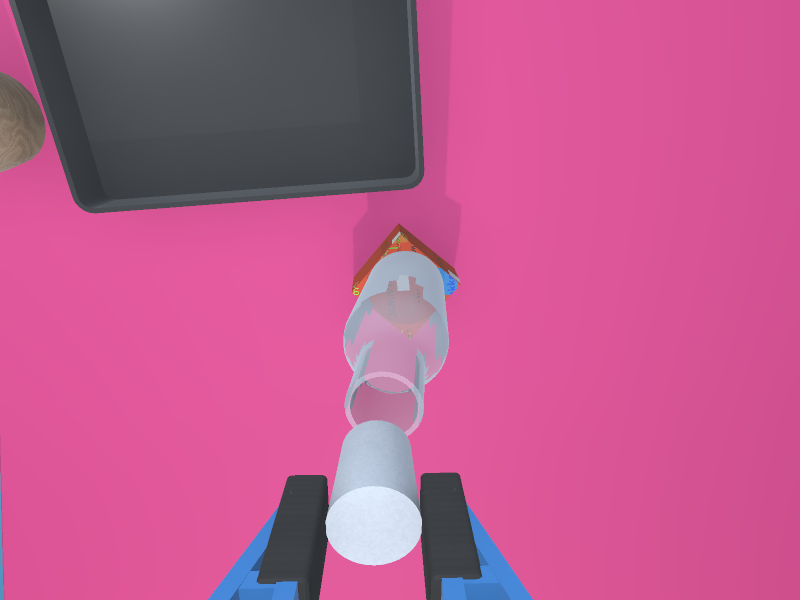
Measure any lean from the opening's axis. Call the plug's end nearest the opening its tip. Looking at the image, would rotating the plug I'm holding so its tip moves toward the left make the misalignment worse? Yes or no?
Yes
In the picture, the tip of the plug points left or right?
left
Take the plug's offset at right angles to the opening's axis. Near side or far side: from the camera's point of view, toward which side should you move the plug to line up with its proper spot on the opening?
Near side
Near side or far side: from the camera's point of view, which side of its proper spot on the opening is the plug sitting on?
Far side
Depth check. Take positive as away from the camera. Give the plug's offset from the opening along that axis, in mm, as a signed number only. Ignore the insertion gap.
+4.0
